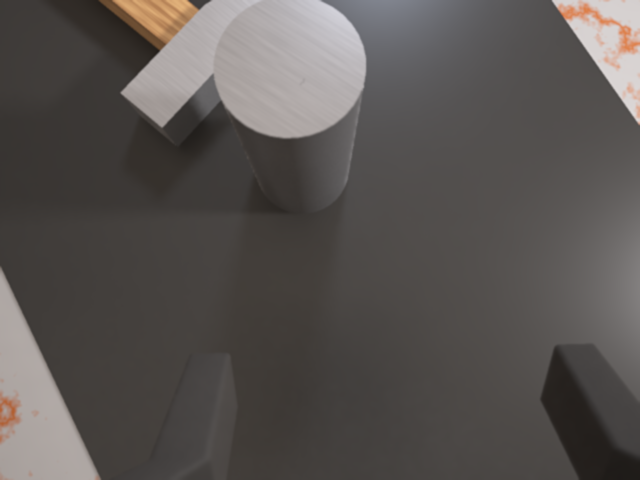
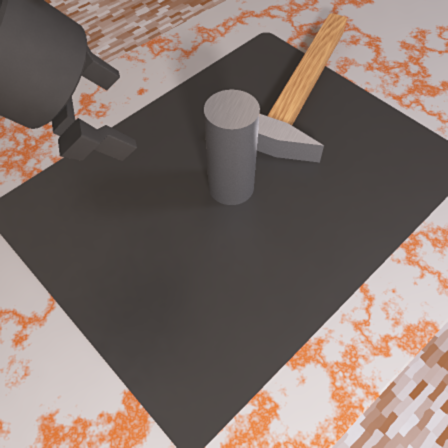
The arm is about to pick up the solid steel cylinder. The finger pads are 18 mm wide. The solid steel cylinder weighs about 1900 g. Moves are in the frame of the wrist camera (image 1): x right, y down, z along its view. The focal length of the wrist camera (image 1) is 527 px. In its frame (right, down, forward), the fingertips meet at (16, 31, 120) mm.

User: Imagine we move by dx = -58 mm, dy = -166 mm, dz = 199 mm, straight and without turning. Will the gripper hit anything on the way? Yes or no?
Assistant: Yes

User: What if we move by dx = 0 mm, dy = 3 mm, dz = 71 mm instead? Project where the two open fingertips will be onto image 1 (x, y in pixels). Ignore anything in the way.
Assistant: (266, 336) and (462, 331)

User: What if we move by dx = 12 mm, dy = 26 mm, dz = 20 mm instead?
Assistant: (290, 462) and (559, 455)

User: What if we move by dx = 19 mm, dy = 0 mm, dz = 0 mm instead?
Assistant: (318, 382) and (631, 374)

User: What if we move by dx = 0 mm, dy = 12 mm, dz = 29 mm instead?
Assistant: (250, 397) and (502, 390)
